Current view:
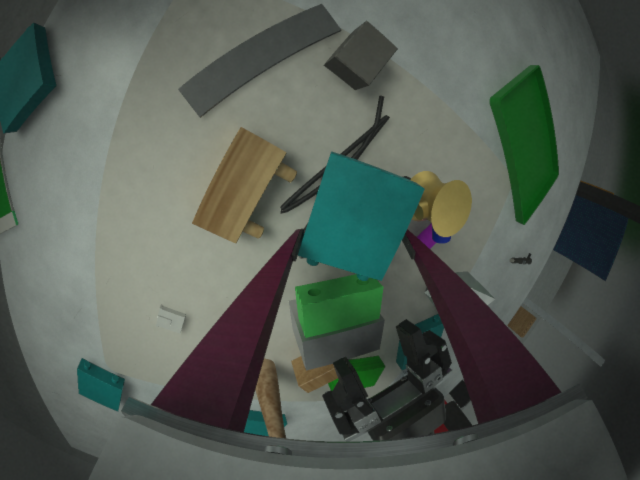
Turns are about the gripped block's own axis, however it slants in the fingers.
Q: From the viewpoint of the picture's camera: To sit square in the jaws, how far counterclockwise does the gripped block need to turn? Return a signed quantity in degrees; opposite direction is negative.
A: -0.6
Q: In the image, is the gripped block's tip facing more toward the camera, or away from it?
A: Away
